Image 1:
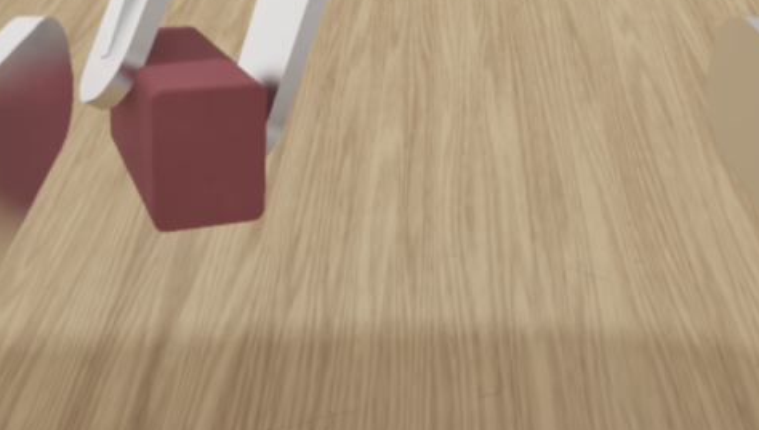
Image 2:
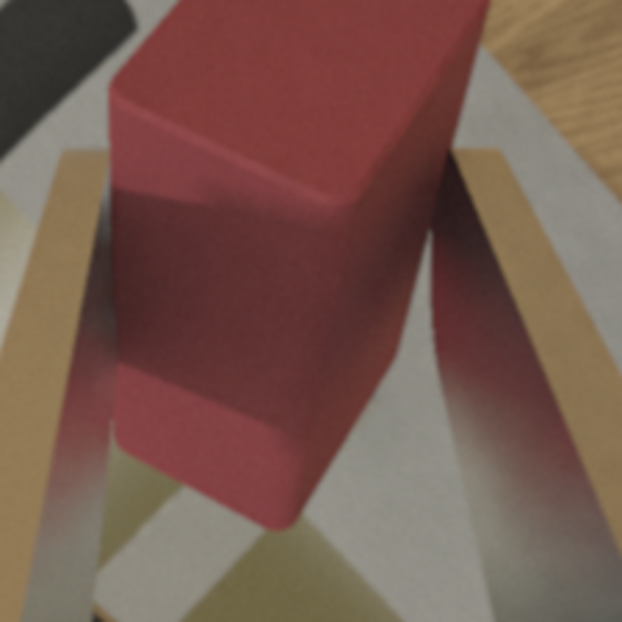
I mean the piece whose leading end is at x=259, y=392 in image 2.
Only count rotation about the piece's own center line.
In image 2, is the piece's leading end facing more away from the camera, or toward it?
away
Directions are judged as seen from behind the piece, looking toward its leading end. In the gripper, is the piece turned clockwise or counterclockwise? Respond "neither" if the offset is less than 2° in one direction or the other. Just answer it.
clockwise
